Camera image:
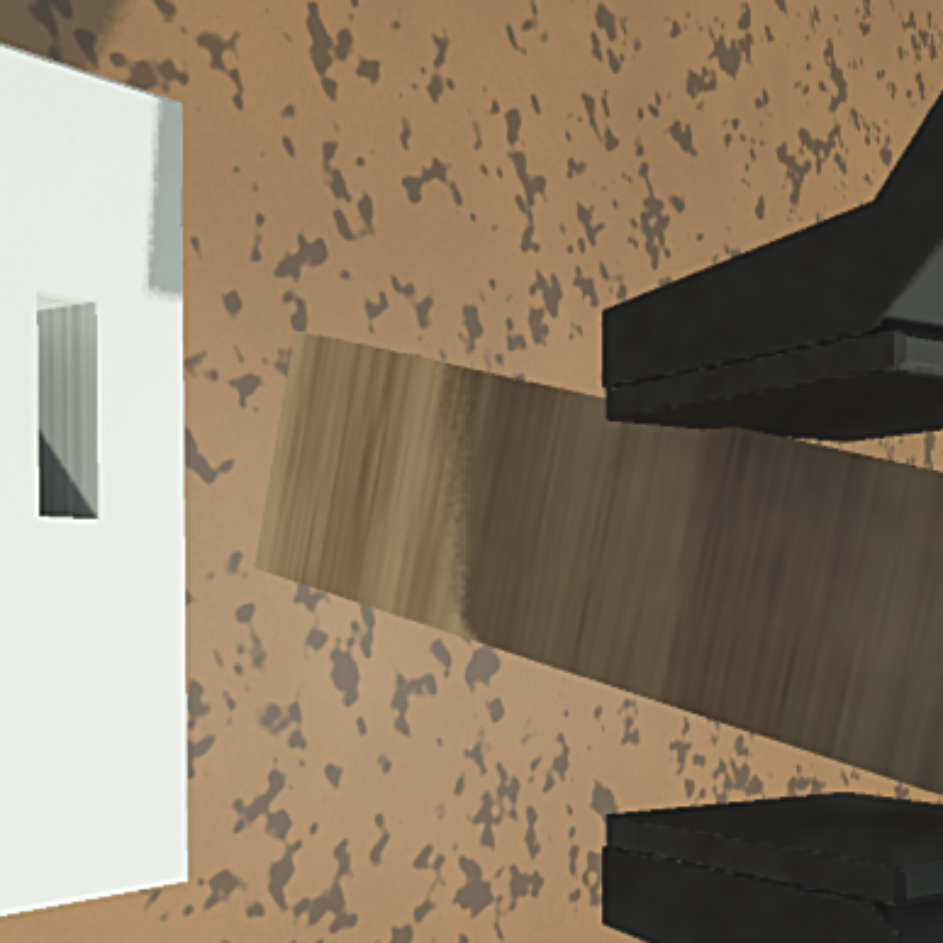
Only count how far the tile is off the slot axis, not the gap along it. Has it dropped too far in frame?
Yes

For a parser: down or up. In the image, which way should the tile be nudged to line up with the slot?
up

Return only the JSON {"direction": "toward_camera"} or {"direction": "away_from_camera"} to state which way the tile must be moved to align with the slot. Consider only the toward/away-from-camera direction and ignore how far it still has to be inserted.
{"direction": "toward_camera"}

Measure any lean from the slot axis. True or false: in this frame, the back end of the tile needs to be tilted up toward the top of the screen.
True

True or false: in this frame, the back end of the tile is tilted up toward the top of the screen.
False

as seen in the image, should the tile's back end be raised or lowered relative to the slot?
it should be raised.
